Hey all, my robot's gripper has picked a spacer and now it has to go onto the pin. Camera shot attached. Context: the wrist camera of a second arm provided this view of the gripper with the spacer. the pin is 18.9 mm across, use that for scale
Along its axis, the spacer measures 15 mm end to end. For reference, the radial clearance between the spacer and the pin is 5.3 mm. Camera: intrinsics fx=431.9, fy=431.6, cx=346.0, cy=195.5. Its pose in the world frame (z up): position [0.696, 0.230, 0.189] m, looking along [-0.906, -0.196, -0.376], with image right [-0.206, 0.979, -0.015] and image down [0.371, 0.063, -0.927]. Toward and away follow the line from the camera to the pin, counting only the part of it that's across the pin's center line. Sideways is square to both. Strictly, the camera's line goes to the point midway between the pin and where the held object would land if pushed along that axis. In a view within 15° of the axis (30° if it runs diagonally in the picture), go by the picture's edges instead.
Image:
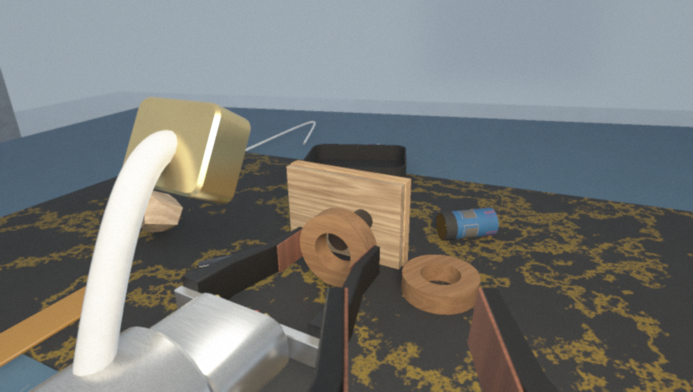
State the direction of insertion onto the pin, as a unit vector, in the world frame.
[-0.95, 0.30, 0.00]
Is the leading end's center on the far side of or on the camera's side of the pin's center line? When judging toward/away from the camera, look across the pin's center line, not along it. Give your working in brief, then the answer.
Leading end at (343, 242), pin at (338, 239)
Gap along the axis ≈ 2.1 mm
Pushed straight on, it lands at (344, 241)
Its miss has a component of 3.1 px towards the camera
Scale that way ≈ 1.02 px/mm
Offset = 3.1 / 1.02 = 3.0 mm
Answer: camera's side
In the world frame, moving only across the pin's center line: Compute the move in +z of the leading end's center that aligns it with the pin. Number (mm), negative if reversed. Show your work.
Move down in the image ≈ -4.3 mm, along [0.22, 0.69, -0.69]
Move away from the camera ≈ 3.0 mm, along [-0.21, -0.66, -0.72]
z: -4.3 × -0.69 + 3.0 × -0.72 = 0.8 mm
Answer: 0.8
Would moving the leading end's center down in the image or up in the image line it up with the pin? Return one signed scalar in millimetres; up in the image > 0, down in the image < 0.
4.3
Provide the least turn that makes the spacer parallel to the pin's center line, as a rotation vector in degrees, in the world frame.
[0, 0, 0]
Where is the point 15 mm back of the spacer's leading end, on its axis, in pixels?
(332, 251)
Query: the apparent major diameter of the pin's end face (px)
25 px
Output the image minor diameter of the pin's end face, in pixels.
19 px
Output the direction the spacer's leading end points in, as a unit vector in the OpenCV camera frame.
[0.49, -0.34, 0.80]
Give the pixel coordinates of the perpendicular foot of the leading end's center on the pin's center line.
(337, 240)
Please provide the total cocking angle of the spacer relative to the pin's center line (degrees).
0°
